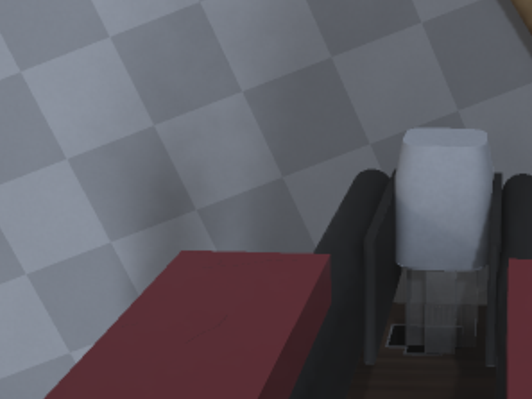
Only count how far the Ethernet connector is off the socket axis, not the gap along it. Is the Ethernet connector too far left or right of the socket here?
right
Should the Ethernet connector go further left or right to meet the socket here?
left
